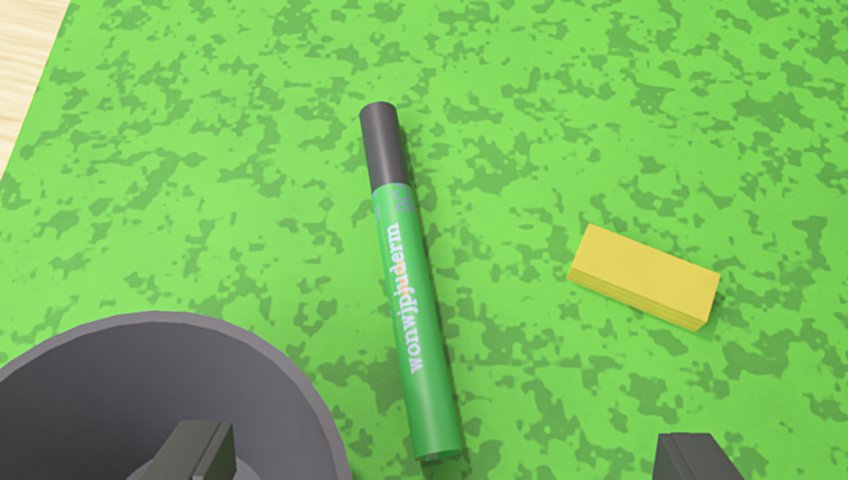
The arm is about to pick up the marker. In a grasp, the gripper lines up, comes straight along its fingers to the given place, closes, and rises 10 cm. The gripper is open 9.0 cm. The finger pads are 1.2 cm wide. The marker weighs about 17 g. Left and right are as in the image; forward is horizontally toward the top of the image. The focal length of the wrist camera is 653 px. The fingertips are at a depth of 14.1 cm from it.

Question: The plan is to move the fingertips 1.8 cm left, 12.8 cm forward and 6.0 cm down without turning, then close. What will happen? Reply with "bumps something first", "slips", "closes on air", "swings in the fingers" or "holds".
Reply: closes on air

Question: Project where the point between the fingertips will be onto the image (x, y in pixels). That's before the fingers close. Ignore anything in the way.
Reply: [388, 130]

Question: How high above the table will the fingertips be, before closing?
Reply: 2.3 cm

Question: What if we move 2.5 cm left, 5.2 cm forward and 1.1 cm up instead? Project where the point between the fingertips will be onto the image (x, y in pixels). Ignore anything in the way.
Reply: [337, 217]

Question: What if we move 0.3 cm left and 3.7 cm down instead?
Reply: [428, 474]
